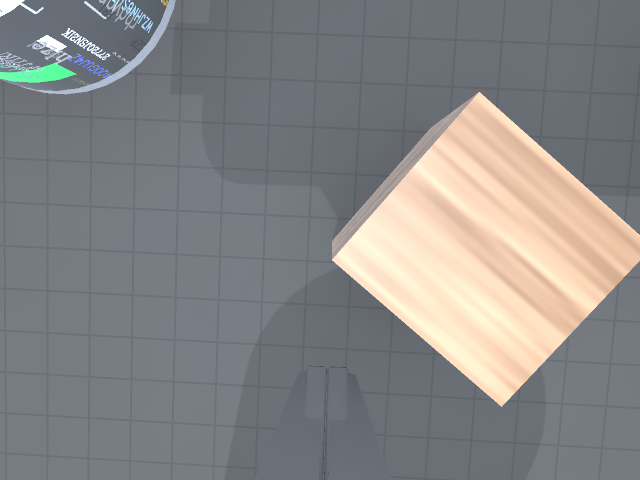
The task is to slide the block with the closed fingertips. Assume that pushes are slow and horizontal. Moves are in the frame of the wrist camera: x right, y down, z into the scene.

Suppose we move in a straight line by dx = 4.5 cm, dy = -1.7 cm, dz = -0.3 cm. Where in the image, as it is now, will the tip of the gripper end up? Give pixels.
(516, 307)

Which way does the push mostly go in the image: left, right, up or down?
right

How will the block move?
It slides, and turns counterclockwise by about 35° (seen from above).

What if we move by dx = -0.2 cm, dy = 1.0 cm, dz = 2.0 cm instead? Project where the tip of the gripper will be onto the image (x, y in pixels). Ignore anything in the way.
(319, 389)
